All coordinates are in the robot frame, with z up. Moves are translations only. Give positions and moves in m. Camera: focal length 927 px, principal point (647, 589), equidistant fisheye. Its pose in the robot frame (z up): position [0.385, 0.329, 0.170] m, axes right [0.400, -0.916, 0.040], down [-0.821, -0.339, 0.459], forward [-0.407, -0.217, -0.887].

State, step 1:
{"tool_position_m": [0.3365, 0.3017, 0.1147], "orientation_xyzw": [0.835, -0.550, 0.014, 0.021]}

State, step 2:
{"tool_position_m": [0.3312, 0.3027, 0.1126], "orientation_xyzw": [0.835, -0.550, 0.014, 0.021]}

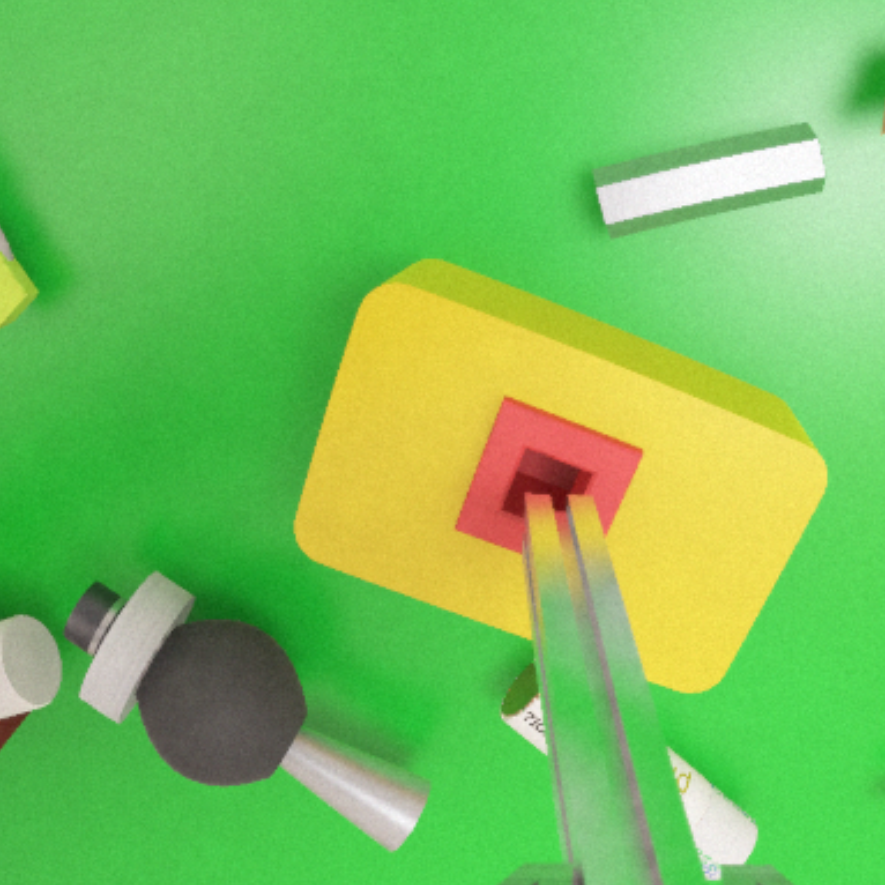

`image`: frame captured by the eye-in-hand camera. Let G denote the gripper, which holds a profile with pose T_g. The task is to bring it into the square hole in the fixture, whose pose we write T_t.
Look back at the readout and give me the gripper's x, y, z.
[0.3312, 0.3027, 0.1126]

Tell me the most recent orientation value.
[0.835, -0.550, 0.014, 0.021]
